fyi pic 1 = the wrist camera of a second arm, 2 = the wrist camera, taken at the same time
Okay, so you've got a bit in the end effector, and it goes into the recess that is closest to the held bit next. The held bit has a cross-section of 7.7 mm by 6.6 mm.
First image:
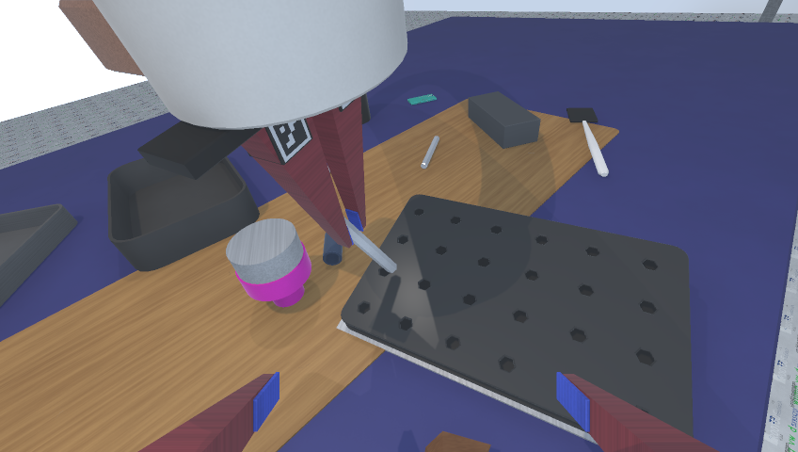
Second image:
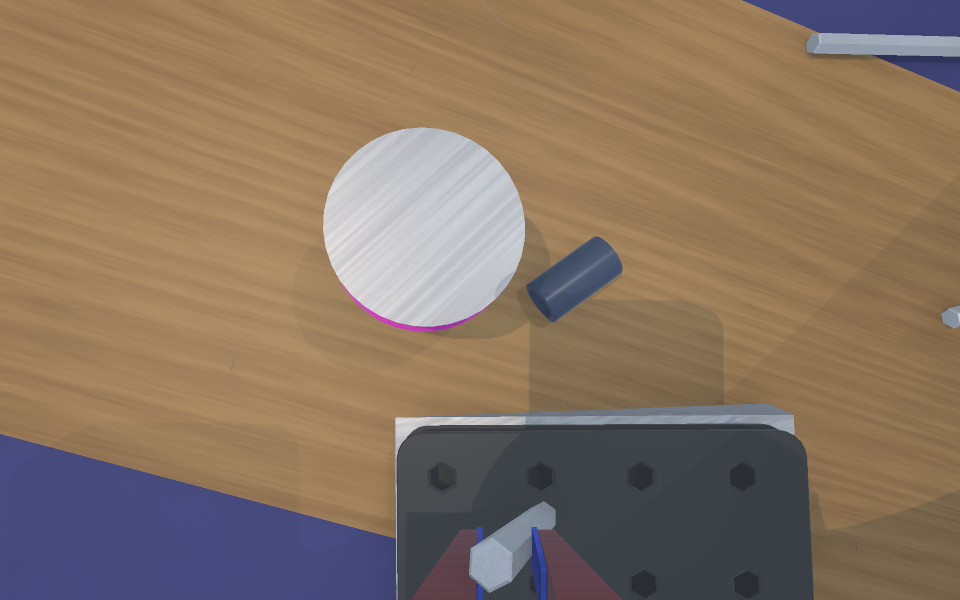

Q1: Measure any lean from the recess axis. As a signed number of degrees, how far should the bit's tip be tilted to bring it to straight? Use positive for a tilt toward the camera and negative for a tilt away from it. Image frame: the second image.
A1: +16.1°
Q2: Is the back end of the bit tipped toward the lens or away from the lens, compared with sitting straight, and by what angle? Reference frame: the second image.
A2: Toward the lens, 16.1°
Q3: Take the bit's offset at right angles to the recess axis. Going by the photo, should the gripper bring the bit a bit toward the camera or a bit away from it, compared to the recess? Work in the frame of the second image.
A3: A bit toward the camera, 7.9 mm.
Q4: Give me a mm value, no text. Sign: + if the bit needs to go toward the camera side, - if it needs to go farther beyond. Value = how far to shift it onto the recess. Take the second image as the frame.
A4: 7.9
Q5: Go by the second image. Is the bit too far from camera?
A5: Yes
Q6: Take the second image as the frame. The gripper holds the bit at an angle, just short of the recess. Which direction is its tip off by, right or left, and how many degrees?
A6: Right, 7.9 degrees
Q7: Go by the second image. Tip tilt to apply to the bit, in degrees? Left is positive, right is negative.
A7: +7.9°
